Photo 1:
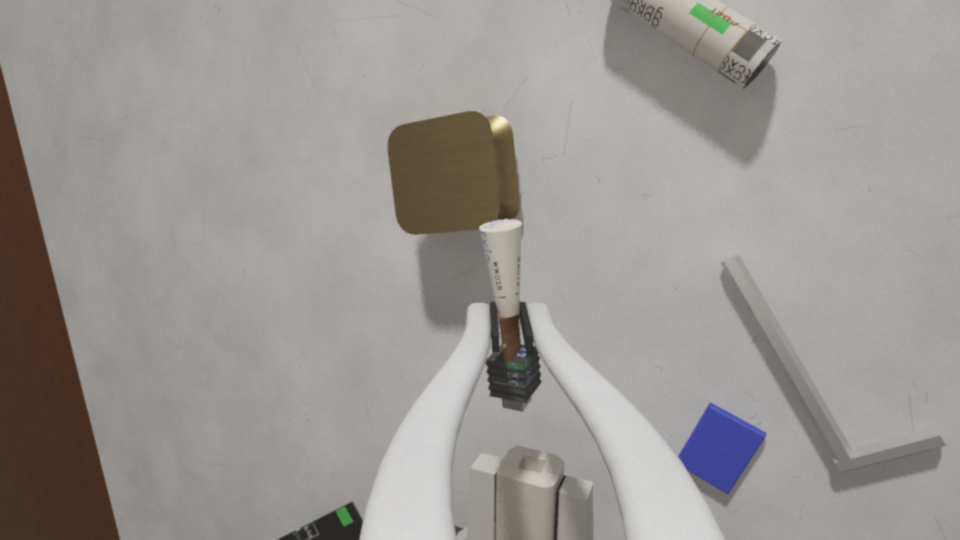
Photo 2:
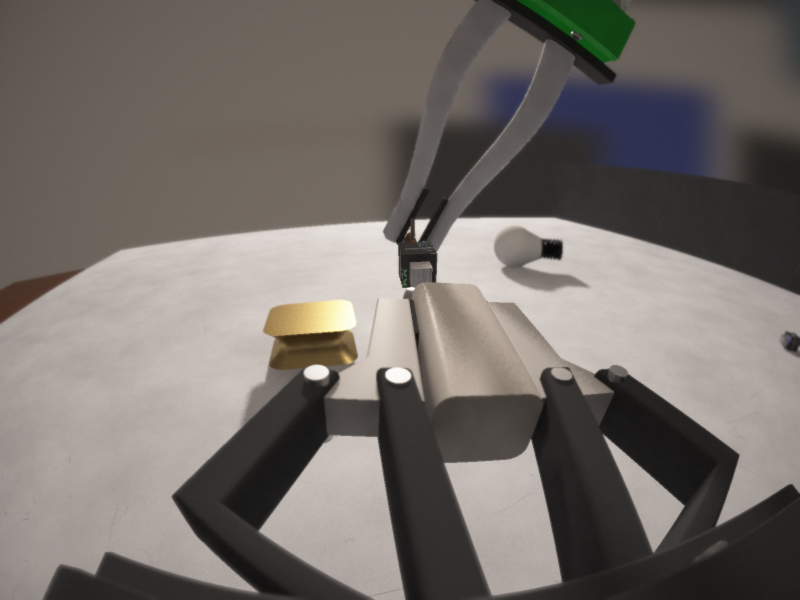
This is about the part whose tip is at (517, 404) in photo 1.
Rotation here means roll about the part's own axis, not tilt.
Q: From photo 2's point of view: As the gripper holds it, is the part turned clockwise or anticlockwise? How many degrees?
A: anticlockwise, 28 deg
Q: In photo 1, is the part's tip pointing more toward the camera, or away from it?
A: away
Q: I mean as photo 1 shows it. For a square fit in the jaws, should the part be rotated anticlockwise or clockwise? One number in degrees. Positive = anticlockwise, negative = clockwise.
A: 28
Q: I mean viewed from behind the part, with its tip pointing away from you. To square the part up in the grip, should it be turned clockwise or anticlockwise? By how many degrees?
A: anticlockwise, 28 deg
